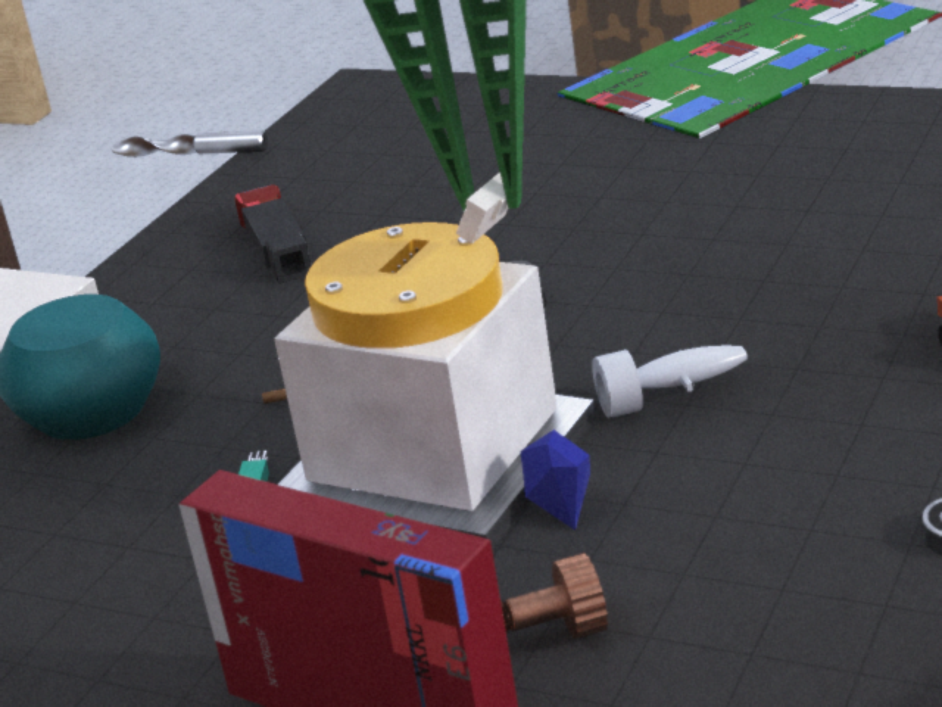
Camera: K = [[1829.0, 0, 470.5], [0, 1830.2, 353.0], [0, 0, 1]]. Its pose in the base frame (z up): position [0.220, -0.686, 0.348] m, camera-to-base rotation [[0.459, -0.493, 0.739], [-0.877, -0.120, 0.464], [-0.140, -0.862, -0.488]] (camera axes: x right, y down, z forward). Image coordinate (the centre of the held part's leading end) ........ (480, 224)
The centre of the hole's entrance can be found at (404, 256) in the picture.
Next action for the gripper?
Tilt the held part's top 25° left and 14° away from the camera, pivoting on its lower end. Shift the held part 27 mm left and 13 mm away from the camera. Then slide it straight in.

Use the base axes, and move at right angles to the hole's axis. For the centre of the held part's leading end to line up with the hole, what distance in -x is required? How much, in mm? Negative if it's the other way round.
3

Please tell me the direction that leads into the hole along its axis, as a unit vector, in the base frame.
[0.00, 0.00, -1.00]

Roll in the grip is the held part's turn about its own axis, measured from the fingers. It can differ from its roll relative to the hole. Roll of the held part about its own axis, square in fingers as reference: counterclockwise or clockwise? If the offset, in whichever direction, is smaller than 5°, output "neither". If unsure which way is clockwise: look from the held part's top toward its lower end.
clockwise

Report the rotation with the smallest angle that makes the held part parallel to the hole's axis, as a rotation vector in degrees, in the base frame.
[-29, -2, 0]

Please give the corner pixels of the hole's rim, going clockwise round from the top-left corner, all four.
(377, 271), (412, 238), (430, 240), (395, 273)

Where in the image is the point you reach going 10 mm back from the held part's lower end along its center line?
(490, 200)

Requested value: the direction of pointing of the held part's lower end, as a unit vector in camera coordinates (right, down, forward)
[-0.31, 0.72, 0.62]

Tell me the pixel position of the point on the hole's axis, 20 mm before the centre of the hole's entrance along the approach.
(394, 202)

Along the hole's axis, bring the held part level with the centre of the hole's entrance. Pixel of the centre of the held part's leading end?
(486, 260)

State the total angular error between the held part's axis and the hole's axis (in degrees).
29
